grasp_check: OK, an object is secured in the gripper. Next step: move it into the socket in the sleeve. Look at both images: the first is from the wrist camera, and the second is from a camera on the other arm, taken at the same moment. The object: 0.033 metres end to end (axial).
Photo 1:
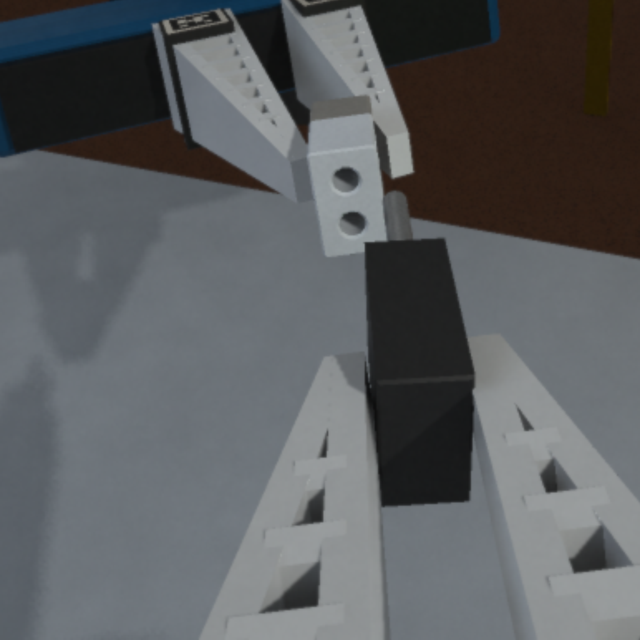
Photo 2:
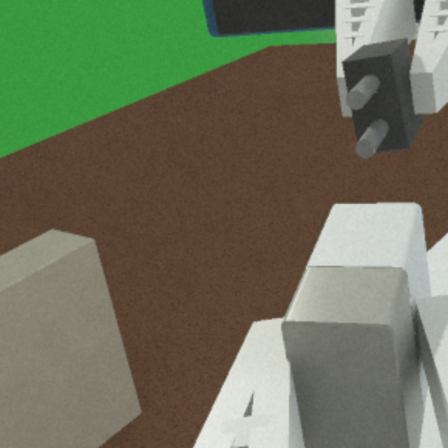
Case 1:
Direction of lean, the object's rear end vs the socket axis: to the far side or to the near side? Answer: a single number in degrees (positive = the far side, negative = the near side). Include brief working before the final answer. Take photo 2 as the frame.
Tip at (360, 124)
30 mm back along its center line: (390, 86)
If it were straight, that would be at (388, 63)
The difference has a component of 19.7 px to the far side
At about 4.78 px/mm, that's 19.7 / 4.78 = 4.1 mm
Its rear end leans asin(4.1 / 30) = 8° that way, so its tip points to the near side
So: 8
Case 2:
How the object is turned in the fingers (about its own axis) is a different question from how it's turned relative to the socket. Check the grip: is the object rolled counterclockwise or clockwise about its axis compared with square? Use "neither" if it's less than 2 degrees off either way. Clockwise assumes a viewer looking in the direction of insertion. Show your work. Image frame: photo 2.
Across its tip, its midline runs from (353, 90) to (366, 157)
Square in the fingers, that would run from (357, 90) to (363, 158)
So it's rolled about 6° clockwise
So: Clockwise
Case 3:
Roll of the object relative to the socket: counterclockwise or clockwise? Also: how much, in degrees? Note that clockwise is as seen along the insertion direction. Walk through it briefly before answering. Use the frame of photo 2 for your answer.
Across its tip, its midline runs from (353, 90) to (366, 157)
Matched to the socket, that would run from (357, 90) to (363, 158)
So it's rolled about 6° clockwise
So: Clockwise, 6 degrees
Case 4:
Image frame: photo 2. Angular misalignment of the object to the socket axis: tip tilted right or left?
Left
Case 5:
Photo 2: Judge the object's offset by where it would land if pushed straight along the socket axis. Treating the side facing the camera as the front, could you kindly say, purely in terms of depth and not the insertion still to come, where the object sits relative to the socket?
In front of it
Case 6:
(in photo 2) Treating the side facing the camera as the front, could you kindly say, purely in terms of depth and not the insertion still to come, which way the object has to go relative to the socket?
Toward the back
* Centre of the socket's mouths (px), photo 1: (349, 203)
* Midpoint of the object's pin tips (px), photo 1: (394, 226)
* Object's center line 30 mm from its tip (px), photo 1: (421, 417)
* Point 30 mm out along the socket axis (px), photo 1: (352, 312)
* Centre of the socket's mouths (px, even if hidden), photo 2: (384, 269)
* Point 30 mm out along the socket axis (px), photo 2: (412, 165)
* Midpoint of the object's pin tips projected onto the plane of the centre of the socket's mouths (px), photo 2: (322, 205)
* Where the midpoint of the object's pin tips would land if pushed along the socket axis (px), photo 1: (383, 146)
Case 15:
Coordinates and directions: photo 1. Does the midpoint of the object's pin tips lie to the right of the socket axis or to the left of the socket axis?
Right
